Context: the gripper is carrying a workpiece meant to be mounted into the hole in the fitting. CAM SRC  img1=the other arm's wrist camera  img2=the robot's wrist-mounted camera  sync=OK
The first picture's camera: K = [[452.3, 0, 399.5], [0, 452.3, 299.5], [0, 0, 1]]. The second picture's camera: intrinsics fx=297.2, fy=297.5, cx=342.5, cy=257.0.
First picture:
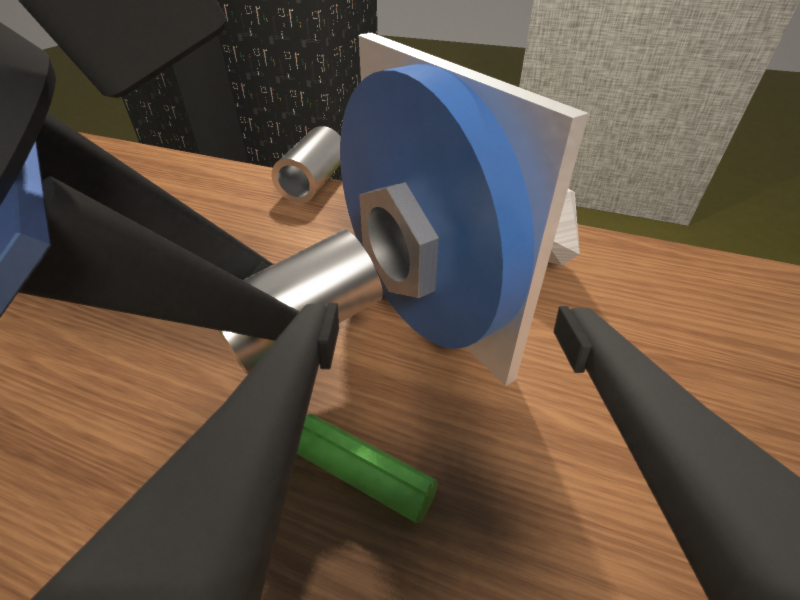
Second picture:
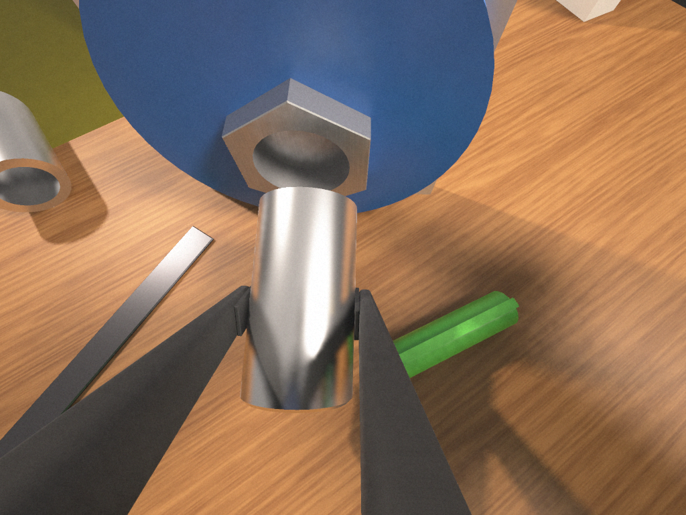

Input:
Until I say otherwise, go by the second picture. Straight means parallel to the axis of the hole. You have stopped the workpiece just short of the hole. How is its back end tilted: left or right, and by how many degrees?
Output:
Right, 1.7°

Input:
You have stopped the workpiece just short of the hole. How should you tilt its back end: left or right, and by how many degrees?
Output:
Left, 1.7°

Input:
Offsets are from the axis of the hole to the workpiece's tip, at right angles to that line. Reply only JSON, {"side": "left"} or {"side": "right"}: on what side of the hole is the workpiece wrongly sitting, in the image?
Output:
{"side": "right"}

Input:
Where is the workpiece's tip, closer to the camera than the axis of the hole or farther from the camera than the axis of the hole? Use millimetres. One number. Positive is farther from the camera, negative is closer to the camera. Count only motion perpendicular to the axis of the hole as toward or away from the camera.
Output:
1.8

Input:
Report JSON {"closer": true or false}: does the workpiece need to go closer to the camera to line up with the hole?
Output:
{"closer": true}

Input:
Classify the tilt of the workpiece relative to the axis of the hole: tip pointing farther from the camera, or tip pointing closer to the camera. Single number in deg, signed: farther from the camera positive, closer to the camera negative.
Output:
-9.1

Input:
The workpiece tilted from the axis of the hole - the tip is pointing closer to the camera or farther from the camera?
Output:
closer
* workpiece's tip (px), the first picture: [361, 265]
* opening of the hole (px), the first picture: [387, 245]
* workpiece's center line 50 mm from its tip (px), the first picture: [267, 315]
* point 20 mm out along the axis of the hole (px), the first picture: [353, 258]
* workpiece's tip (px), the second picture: [309, 208]
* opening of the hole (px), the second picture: [301, 166]
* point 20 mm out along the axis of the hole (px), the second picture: [297, 209]
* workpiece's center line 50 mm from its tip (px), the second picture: [301, 337]
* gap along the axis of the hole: 18.0 mm
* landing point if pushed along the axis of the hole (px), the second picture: [312, 171]
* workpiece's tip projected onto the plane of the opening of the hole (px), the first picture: [392, 253]
